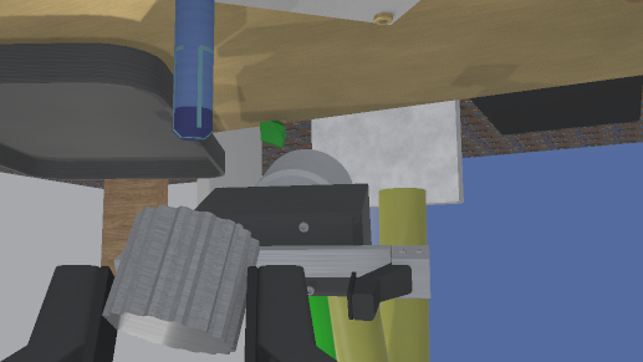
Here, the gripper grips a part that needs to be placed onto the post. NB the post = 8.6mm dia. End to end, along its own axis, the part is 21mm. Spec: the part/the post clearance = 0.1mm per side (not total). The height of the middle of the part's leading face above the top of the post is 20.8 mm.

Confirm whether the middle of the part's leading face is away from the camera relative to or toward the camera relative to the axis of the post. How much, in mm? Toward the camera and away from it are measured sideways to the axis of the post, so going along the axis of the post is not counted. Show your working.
Leading end at [198, 233], post at [192, 138]
Gap along the axis ≈ 20.8 mm
Pushed straight on, it lands at [200, 134]
Its miss has a component of 3.8 px toward the camera
Scale that way ≈ 1.03 px/mm
Offset = 3.8 / 1.03 = 3.7 mm
Answer: toward, 3.7 mm

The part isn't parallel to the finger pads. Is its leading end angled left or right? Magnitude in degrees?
right, 12°

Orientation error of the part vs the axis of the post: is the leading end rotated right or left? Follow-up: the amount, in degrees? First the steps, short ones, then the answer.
Leading end at [198, 233]
20 mm back along its center line: [171, 328]
If it were straight, that would be at [196, 333]
The difference has a component of 25.2 px left
At about 5.14 px/mm, that's 25.2 / 5.14 = 4.9 mm
Its tail end leans asin(4.9 / 20) = 14° that way, so its leading end points right
Answer: right, 14°

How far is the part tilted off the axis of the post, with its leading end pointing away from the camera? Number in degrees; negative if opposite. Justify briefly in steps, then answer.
If it were straight, the part would be seen about 86° from end-on
It's seen about 70° from end-on
Its tail end leans 86 - 70 = 16° toward the camera, so its leading end points away from the camera
Answer: +16

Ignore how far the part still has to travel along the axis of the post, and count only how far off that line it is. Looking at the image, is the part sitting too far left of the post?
No

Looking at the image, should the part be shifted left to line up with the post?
Yes

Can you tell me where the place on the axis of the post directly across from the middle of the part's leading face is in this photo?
[190, 234]
